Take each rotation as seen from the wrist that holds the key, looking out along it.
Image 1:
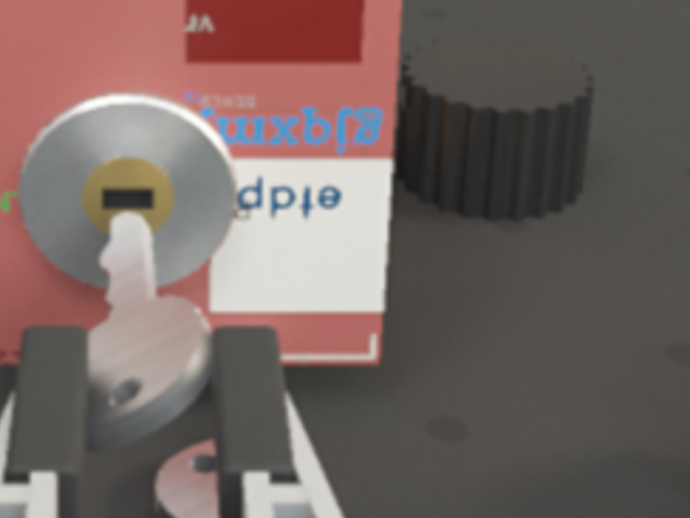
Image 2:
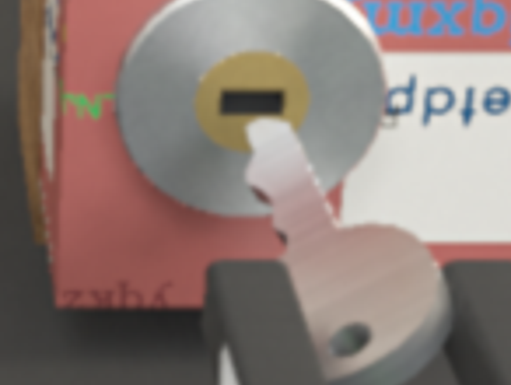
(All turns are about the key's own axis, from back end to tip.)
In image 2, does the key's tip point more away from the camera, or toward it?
Away
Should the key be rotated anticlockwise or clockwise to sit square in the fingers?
Clockwise
